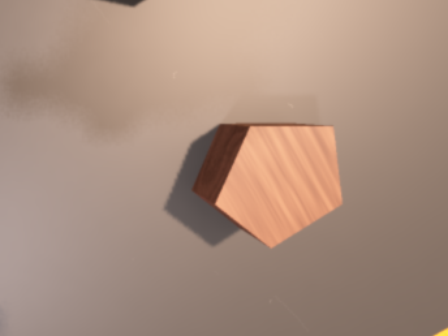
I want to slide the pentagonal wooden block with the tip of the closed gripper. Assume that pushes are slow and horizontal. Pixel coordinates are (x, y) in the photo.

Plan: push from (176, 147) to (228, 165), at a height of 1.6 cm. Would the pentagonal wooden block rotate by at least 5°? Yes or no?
No
